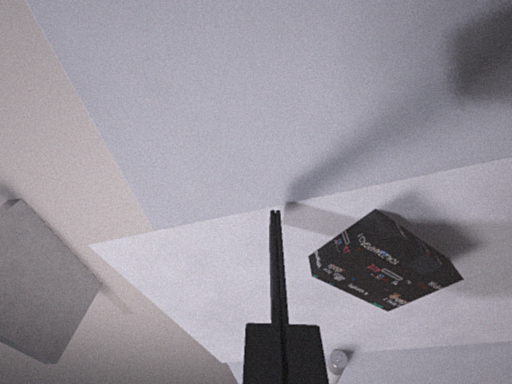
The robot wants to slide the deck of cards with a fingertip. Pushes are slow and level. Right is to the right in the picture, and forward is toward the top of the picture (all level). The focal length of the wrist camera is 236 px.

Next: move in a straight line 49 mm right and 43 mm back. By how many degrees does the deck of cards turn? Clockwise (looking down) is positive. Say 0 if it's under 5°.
-11

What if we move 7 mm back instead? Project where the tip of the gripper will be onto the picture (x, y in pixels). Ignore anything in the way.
[273, 229]

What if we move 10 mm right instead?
[290, 222]
